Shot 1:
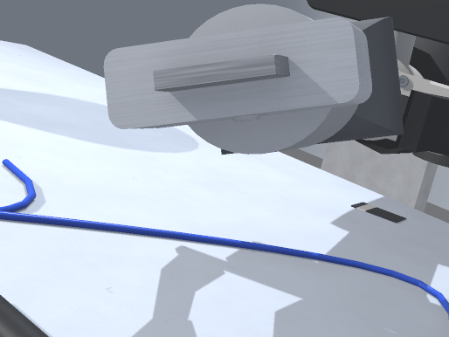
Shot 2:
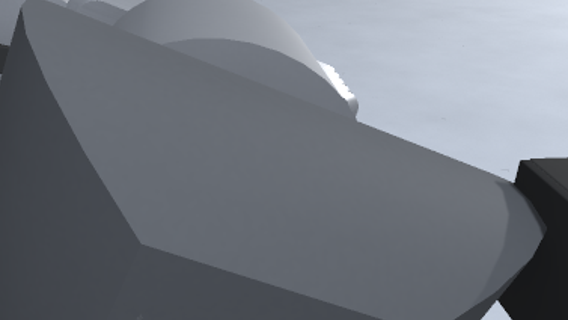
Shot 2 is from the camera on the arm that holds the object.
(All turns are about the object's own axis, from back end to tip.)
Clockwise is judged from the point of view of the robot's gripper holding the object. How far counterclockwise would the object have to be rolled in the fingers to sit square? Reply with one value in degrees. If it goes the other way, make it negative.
23.6

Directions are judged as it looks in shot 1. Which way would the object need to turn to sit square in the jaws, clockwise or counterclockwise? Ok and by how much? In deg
23.6° clockwise
